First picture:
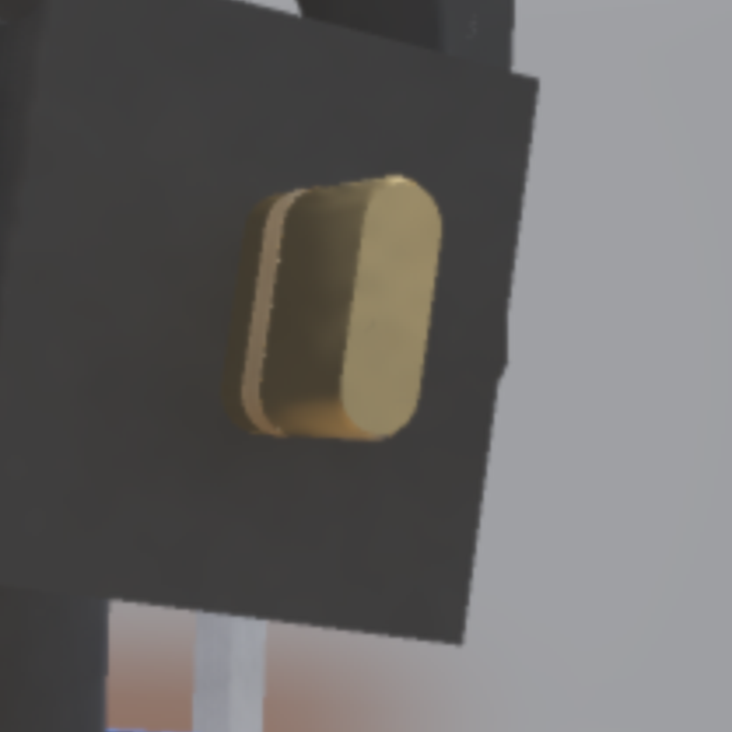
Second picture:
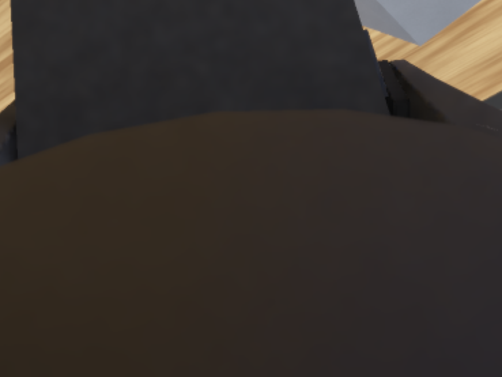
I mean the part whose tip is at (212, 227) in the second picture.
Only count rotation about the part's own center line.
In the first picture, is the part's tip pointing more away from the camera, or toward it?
Toward
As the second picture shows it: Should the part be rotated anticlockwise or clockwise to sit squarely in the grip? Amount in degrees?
Clockwise, 4°
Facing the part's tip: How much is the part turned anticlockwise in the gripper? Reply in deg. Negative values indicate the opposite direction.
-4
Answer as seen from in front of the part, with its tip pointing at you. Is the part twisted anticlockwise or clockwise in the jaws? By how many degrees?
Clockwise, 4°
